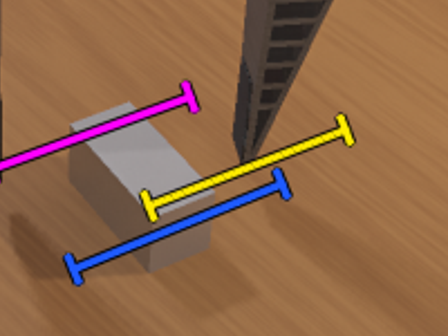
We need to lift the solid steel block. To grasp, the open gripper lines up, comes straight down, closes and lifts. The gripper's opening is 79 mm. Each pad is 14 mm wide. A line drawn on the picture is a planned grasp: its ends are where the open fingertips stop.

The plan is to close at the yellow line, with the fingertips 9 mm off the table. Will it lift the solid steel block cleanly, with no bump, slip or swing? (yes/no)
no
